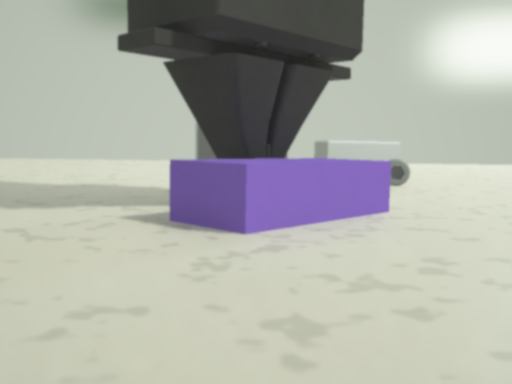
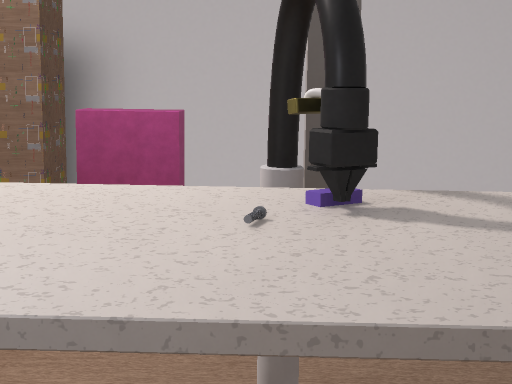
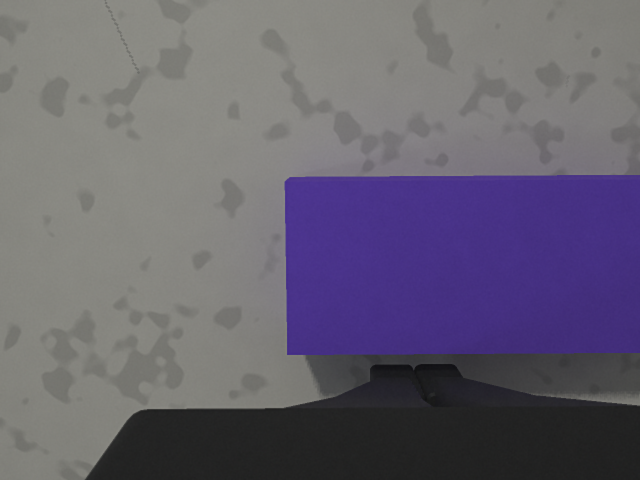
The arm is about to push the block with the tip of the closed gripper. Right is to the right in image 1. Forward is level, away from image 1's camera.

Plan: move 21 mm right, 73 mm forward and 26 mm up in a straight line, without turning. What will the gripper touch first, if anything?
Nothing
